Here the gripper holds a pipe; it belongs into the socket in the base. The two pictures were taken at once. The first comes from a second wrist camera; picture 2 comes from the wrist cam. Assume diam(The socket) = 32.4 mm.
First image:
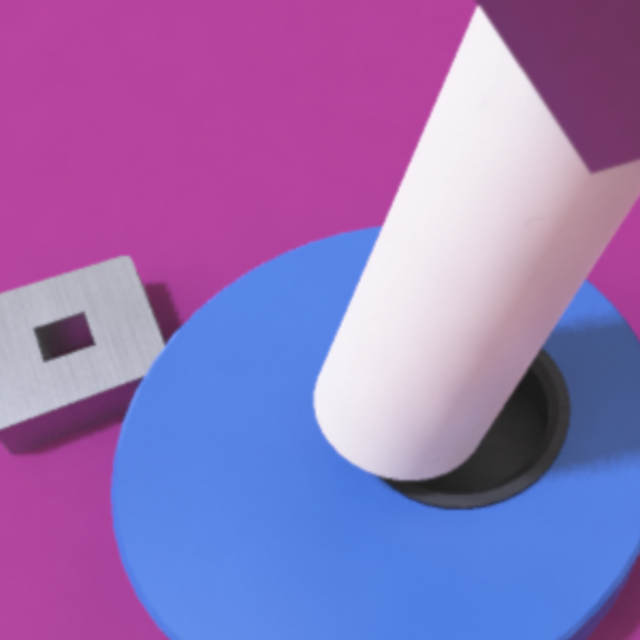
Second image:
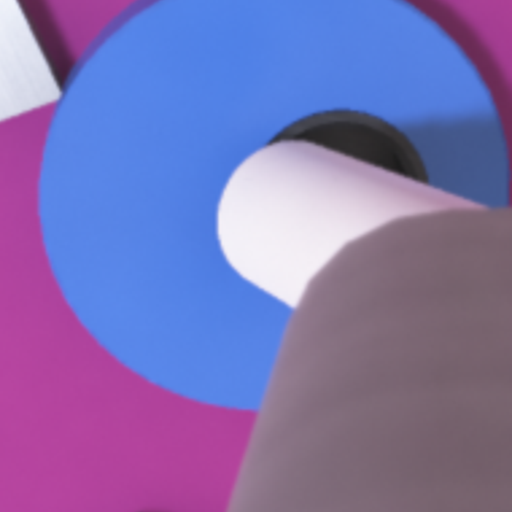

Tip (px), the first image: [403, 404]
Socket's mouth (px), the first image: [467, 408]
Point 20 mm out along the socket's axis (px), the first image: [467, 357]
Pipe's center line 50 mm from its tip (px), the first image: [497, 228]
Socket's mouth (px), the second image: [339, 201]
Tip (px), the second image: [288, 215]
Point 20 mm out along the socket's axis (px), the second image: [356, 233]
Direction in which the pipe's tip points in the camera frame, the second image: [-0.59, -0.24, 0.77]
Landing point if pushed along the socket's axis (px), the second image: [285, 206]
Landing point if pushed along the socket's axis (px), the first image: [405, 418]
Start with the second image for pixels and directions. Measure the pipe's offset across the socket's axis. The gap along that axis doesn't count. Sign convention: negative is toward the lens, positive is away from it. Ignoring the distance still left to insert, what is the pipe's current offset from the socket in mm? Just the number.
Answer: -4
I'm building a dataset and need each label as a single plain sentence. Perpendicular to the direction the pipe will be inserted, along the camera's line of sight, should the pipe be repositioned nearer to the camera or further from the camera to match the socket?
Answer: It should be repositioned further from the camera.
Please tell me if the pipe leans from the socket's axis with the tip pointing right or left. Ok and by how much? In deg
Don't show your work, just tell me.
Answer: Left, 20 deg
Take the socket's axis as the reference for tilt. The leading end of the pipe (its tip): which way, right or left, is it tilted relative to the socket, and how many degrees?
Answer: Left, 20°
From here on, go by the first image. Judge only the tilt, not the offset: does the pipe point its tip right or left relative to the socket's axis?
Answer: Left
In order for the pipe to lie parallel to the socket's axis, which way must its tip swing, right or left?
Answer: Right
